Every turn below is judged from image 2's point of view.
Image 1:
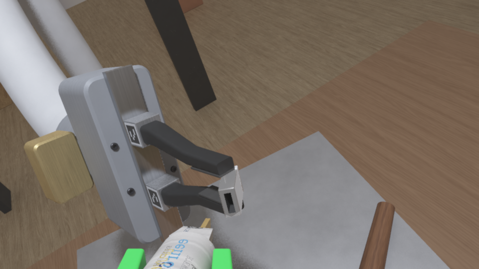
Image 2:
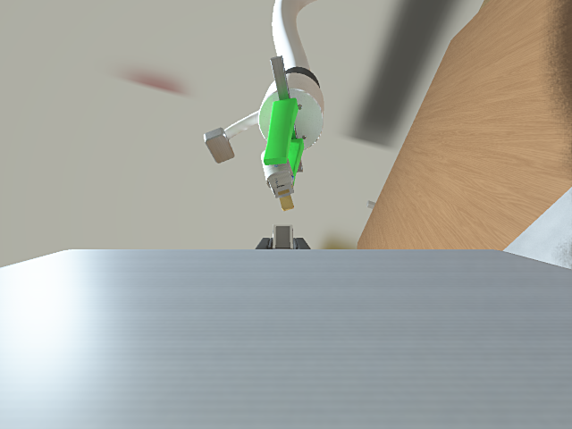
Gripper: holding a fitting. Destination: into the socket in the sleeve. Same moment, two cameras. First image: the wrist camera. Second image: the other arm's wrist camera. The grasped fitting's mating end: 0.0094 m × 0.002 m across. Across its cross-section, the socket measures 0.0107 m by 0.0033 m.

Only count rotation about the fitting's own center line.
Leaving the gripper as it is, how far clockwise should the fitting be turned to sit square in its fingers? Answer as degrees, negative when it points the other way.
1
